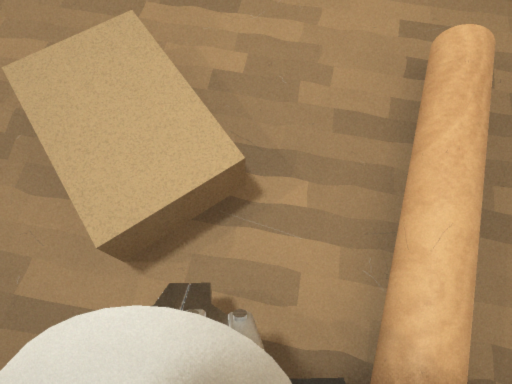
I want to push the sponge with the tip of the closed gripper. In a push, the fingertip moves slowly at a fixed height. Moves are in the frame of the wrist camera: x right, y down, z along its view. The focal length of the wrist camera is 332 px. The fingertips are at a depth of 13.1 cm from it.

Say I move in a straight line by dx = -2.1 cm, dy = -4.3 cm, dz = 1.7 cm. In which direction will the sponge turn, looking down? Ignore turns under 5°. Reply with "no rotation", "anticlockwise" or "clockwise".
no rotation
